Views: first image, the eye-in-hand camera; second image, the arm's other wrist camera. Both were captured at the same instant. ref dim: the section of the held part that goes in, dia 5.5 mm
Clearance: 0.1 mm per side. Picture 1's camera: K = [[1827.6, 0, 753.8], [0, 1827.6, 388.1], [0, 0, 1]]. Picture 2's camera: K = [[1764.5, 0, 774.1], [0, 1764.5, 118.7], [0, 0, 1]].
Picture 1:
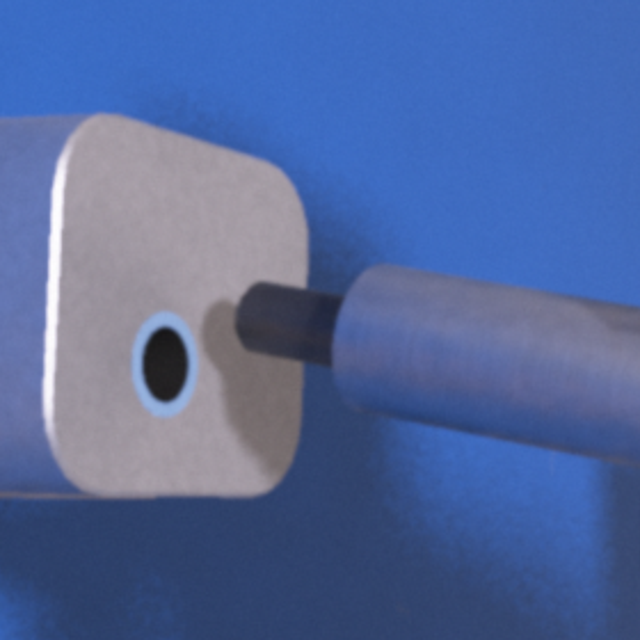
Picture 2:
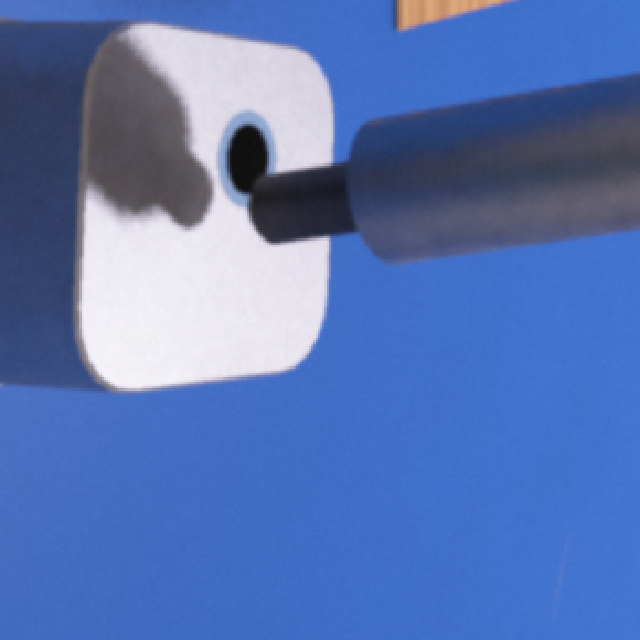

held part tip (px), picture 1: (249, 315)
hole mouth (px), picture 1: (165, 364)
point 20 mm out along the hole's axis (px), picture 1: (404, 365)
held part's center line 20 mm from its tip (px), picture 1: (482, 358)
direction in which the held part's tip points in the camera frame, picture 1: [-0.93, -0.17, 0.32]
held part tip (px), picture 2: (262, 211)
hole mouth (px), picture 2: (247, 159)
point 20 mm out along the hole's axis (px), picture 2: (471, 163)
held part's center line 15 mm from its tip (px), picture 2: (434, 183)
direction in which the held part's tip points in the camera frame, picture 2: [-0.94, 0.15, 0.30]
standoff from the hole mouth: 4.3 mm
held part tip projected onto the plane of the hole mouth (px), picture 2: (214, 209)
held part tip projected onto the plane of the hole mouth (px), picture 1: (200, 315)

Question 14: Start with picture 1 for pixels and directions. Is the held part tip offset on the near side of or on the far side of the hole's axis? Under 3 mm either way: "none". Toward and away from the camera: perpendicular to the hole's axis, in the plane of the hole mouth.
far side

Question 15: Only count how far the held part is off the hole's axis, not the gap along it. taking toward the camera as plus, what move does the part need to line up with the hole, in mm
+4.4 mm

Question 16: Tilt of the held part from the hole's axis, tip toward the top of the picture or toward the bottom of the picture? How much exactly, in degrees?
9 degrees up

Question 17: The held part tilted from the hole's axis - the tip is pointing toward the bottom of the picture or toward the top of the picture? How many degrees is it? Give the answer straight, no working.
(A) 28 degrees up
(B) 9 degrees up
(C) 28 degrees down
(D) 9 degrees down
B

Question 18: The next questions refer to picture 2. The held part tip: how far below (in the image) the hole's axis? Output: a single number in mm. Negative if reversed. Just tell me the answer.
4.0

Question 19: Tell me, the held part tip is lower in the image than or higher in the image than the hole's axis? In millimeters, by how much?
4.0 mm lower
